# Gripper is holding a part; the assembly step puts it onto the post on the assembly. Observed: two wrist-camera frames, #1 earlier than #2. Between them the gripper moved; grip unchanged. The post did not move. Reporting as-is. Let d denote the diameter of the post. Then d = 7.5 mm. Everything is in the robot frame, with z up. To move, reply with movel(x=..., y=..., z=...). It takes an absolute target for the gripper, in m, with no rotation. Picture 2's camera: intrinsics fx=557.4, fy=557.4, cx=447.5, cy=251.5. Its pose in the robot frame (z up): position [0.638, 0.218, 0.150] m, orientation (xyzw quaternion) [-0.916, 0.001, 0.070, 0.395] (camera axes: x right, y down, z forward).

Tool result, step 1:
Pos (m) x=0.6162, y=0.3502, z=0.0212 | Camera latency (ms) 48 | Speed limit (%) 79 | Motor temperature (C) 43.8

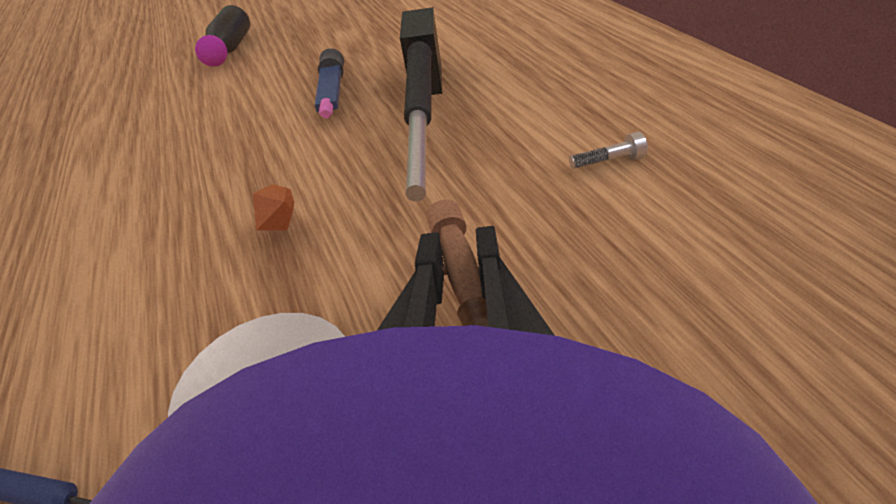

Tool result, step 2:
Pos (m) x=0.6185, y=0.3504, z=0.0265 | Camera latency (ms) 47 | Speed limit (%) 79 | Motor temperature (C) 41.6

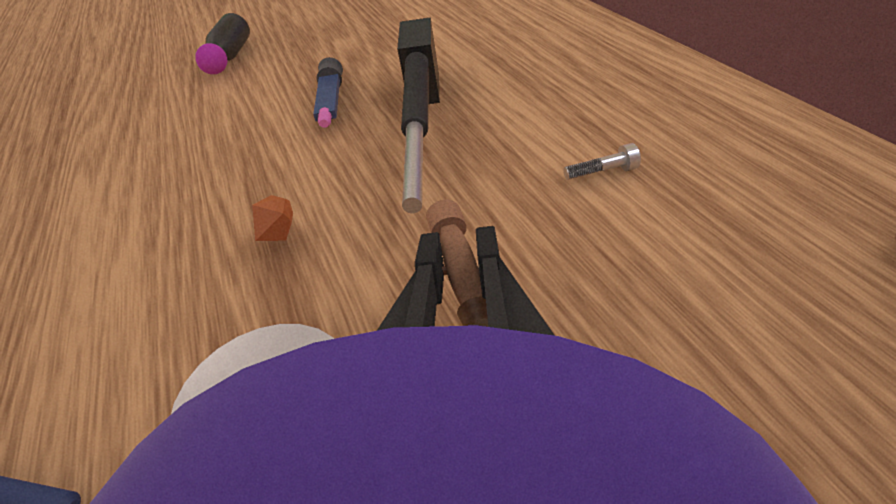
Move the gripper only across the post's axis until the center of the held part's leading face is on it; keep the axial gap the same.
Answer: movel(x=0.6068, y=0.3495, z=0.0234)

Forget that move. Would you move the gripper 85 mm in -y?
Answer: movel(x=0.6185, y=0.2654, z=0.0265)
